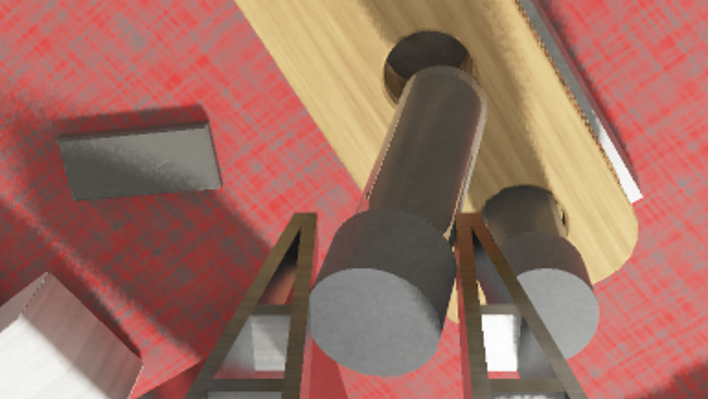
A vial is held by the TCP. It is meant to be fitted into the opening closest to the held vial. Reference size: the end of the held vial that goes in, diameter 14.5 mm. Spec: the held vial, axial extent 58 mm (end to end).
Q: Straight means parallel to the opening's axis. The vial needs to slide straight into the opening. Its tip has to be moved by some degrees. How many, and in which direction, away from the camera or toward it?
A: 8 degrees, away from the camera.
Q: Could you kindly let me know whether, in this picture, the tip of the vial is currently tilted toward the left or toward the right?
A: The tip is tilted toward the right.
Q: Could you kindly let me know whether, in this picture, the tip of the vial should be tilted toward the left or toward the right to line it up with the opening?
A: The tip should be tilted toward the left.
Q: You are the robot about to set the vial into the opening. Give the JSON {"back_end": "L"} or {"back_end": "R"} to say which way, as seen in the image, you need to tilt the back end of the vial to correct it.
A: {"back_end": "R"}
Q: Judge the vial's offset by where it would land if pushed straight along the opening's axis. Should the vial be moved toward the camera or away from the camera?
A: toward the camera
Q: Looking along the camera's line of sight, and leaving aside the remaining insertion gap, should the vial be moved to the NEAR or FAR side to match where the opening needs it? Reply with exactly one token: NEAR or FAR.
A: NEAR
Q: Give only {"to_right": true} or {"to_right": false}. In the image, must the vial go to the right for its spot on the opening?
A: {"to_right": false}
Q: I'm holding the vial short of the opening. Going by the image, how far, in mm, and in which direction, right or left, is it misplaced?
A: 2.3 mm, right
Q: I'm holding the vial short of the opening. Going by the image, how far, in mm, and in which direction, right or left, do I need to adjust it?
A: 2.3 mm, left
